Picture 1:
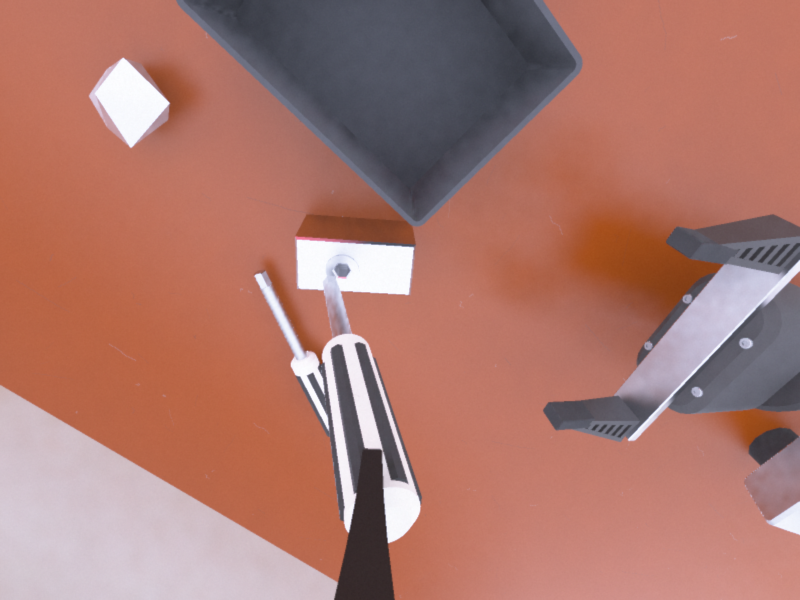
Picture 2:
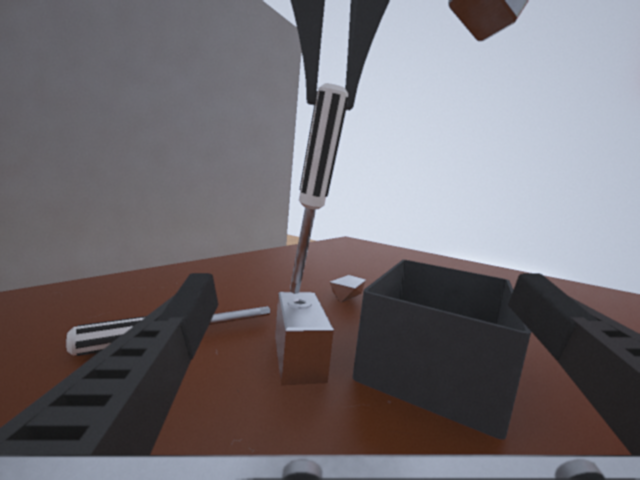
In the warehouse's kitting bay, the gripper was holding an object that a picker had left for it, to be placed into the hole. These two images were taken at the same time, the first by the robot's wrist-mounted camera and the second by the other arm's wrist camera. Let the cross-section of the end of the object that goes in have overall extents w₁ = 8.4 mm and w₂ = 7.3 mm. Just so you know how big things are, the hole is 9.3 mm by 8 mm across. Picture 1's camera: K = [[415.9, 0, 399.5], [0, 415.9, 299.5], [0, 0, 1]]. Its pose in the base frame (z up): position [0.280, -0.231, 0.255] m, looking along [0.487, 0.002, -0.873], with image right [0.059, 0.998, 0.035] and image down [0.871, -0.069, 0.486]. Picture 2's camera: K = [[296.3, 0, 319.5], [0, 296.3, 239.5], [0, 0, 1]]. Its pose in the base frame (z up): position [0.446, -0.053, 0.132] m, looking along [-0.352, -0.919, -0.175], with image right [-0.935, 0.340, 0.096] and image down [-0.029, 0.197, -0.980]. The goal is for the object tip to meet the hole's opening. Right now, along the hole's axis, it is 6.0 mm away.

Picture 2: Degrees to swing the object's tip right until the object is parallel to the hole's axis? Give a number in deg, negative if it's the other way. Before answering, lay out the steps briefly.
Tip at [294, 291]
50 mm back along its center line: [305, 233]
If it were straight, that would be at [299, 229]
The difference has a component of 6.4 px right
At about 1.33 px/mm, that's 6.4 / 1.33 = 4.8 mm
Its tail end leans asin(4.8 / 50) = 6° that way, so its tip points left
Answer: 6
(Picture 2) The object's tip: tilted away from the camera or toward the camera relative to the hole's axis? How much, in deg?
Away, 11°
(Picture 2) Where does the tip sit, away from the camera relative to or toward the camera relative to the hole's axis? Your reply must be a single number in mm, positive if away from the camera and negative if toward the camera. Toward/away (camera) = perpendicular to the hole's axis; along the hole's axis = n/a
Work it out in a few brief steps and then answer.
Picture 2: tip at [294, 291], hole at [299, 301]
Picture 1: tip at [330, 281], hole at [342, 271]
Let g be the gap along the axis, d the offset away from picture 2's camera, and s the offset to the right in picture 2
s ≈ -5.1 mm
In picture 2 it looks 7.5 mm out along the axis: 0.93 g + 0.38 d = 7.5
In picture 1 it looks -5.3 mm across the axis (right is positive): -1.0 d = -5.3
Solving: g = 5.9 mm, d = 5.3 mm
Answer: 5.3
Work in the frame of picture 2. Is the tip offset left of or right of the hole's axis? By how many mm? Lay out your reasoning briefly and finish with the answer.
Tip at [294, 291], hole at [299, 301]
Gap along the axis ≈ 6.0 mm
Pushed straight in, it lands at [293, 298]
Its miss has a component of 6.5 px left
Scale that way ≈ 1.27 px/mm
Offset = 6.5 / 1.27 = 5.1 mm
Answer: Left, 5.1 mm
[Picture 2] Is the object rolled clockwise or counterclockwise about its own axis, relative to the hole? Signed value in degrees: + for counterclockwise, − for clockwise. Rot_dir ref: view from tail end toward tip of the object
-5
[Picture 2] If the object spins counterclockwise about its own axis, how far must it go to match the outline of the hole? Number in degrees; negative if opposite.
5
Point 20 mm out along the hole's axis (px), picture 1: [338, 287]
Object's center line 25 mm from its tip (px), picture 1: [334, 301]
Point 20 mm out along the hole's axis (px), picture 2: [302, 277]
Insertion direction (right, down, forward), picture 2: [-0.10, 0.98, 0.17]
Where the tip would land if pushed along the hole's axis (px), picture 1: [331, 277]
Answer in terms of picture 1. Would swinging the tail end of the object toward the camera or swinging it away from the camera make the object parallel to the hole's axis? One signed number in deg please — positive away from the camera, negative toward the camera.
6
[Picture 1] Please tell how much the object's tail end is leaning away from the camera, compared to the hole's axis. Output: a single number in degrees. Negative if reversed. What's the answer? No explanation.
-6
